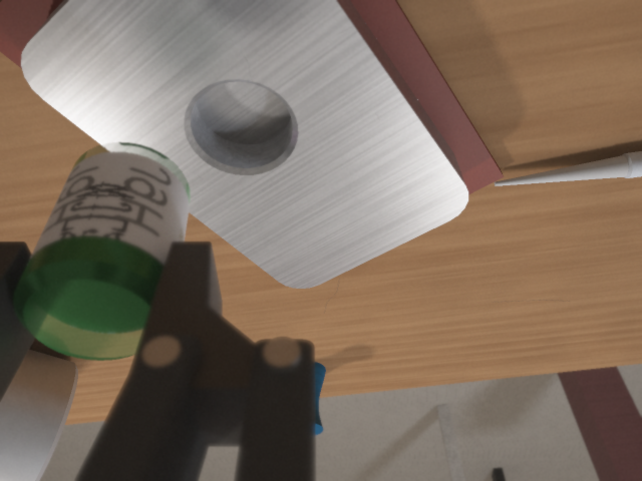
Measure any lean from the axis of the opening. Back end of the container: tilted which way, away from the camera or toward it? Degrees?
Toward the camera, 5.3°

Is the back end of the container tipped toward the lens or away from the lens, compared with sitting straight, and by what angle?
Toward the lens, 5.3°

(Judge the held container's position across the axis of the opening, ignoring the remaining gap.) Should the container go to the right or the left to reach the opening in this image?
The right

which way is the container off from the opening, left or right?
left

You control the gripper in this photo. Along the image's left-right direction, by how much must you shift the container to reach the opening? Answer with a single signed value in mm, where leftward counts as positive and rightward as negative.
-21 mm

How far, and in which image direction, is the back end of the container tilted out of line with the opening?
2.0° to the right

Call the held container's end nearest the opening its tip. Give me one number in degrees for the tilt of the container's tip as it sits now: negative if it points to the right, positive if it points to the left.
+2.0°

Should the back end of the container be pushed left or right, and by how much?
Left, 2.0°
